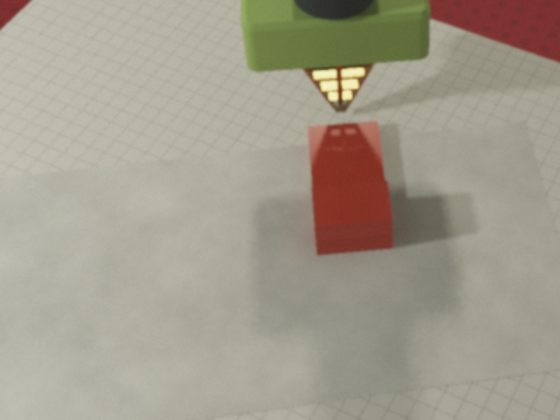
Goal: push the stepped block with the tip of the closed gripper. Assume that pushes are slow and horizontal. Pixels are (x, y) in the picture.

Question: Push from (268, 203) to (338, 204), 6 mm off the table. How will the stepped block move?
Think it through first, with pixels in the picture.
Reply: In the picture, it goes mostly right.
The center of mass is at (350, 198). Projected to the push's height, it's at (350, 203).
The push's line passes through the center of mass.
Pushing right, through the center of mass, slides it with almost no turn.
Answer: It slides along with almost no turn.
